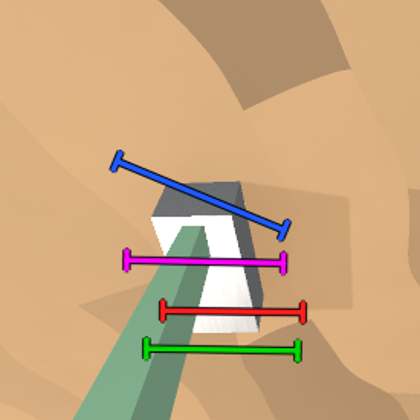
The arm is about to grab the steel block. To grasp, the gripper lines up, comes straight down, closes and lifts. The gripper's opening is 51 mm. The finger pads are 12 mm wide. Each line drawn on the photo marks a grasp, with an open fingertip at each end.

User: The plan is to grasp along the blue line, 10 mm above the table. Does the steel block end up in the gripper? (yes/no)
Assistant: no
